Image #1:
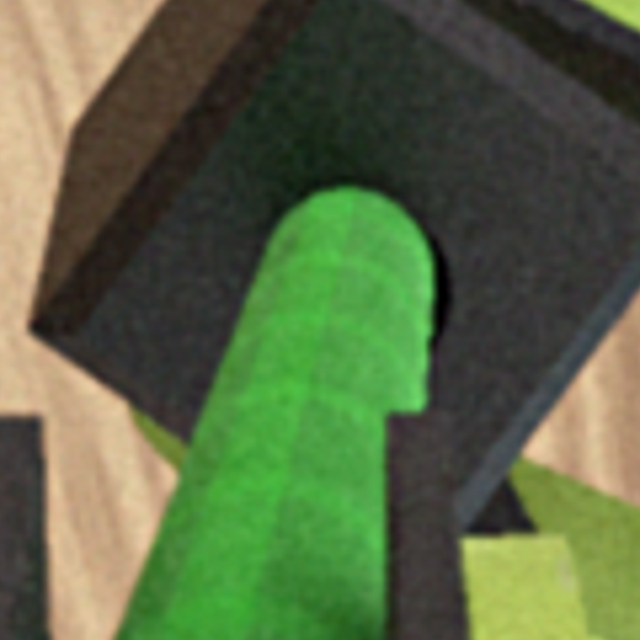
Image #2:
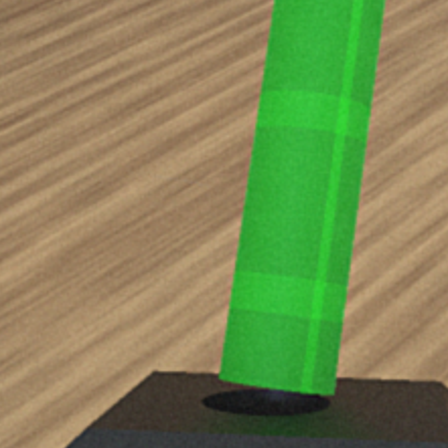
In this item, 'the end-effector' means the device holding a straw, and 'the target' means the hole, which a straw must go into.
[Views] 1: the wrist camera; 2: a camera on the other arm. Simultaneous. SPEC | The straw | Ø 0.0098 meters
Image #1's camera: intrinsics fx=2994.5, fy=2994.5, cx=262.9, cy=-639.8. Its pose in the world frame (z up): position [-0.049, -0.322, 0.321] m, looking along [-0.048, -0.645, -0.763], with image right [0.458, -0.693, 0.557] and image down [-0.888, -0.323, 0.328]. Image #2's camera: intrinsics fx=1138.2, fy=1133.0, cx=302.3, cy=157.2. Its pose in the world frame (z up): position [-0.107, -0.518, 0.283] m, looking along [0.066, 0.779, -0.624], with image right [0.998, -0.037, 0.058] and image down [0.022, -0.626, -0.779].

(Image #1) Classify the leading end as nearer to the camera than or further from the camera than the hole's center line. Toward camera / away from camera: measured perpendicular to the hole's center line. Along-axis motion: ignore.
nearer
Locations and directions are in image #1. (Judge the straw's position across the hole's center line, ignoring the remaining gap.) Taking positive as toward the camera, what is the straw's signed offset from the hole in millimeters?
+1.5 mm
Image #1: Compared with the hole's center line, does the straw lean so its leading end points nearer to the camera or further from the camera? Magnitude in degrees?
further, 10.2°
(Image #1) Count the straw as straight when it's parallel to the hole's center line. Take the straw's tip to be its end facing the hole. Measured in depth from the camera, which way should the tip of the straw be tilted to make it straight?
Toward the camera
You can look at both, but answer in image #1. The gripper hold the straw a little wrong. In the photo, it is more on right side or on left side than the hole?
Left side
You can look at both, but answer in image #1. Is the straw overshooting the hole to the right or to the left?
left
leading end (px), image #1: (348, 275)
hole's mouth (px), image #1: (362, 292)
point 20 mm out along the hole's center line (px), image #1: (373, 432)
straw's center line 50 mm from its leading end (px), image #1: (298, 490)
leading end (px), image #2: (276, 385)
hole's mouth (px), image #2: (266, 401)
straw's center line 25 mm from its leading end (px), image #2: (316, 97)
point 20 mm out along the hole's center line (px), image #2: (271, 160)
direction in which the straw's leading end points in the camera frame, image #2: [-0.14, 0.98, -0.15]
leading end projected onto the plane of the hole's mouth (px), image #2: (275, 398)
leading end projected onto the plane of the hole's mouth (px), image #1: (347, 269)
